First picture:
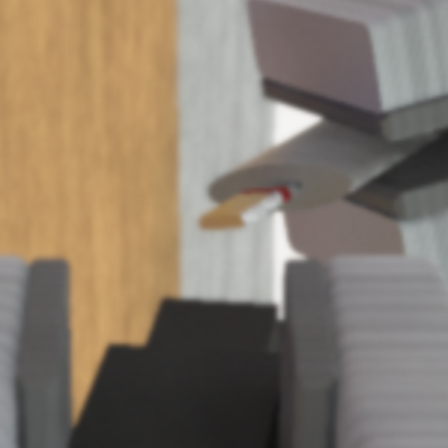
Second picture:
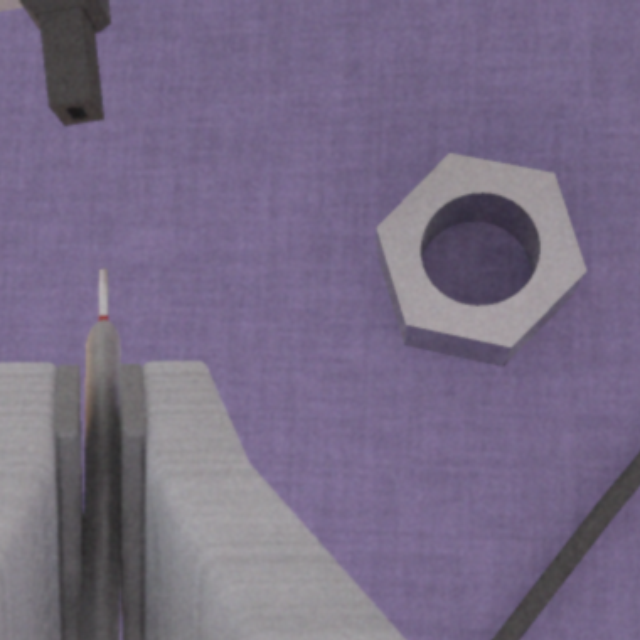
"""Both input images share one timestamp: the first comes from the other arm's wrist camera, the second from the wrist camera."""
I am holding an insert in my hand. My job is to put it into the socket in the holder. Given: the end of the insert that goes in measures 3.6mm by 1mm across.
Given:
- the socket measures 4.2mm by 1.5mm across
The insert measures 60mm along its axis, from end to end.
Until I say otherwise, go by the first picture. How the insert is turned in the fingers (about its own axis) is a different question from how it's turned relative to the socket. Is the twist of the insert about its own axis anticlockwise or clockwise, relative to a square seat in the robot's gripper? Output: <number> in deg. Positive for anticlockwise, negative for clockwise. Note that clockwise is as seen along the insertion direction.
-1.3

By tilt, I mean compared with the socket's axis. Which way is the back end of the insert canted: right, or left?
It's canted right.

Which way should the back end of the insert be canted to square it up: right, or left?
It should be canted left.

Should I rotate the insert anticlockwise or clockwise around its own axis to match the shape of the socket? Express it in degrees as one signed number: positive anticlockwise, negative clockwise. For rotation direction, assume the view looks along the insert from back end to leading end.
13.6
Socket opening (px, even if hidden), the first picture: (220, 333)
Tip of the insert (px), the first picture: (221, 222)
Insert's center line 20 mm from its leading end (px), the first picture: (357, 140)
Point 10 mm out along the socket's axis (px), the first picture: (240, 267)
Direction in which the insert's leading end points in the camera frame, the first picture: [-0.49, 0.37, -0.79]
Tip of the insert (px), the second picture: (104, 278)
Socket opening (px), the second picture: (77, 113)
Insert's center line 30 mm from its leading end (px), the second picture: (101, 567)
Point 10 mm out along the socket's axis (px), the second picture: (88, 214)
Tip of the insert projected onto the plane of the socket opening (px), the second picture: (86, 118)
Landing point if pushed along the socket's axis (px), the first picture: (186, 323)

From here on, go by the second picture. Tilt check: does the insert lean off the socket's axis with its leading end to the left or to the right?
Right
